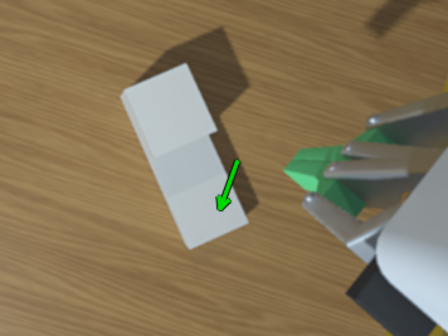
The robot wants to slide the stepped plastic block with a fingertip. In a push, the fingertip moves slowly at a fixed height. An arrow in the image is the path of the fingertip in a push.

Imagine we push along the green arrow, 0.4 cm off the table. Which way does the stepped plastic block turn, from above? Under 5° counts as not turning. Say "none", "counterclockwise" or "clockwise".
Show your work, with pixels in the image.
The push goes from (237, 161) to (220, 208).
In the image, it goes mostly down.
The center of mass is at (176, 138). Projected to the push's height, it's at (172, 139).
The push's line passes right of the center of mass.
Pushing down, right of the center of mass, turns it clockwise.
Answer: clockwise
